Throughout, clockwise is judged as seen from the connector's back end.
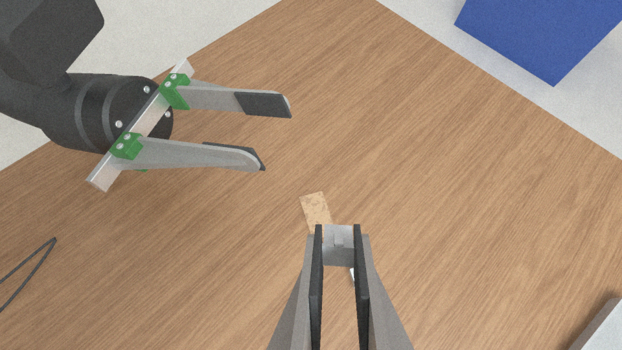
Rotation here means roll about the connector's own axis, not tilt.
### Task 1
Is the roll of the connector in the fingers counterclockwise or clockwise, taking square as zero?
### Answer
Clockwise
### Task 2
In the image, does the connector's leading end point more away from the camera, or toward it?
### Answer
Away
